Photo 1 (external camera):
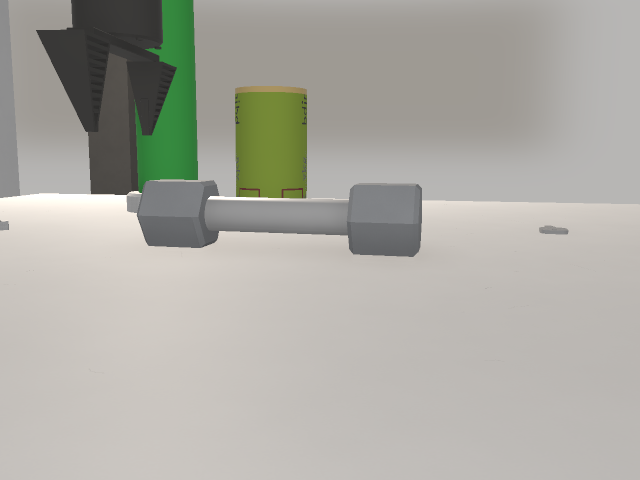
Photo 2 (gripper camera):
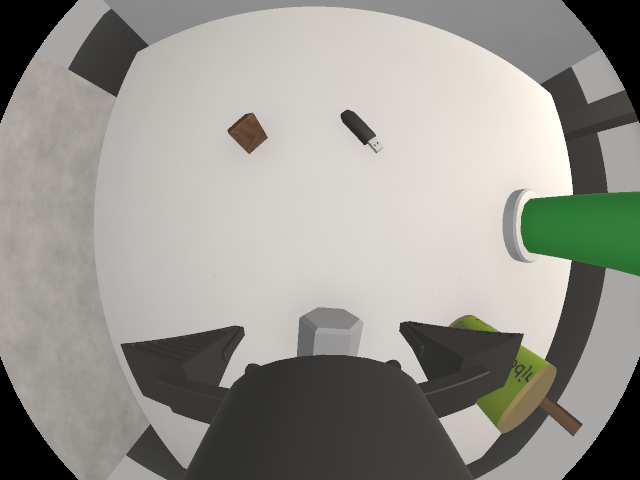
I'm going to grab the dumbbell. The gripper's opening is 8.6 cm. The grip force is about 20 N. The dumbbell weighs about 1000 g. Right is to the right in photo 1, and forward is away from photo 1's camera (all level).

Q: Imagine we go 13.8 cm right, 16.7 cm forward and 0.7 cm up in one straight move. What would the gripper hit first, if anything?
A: The can
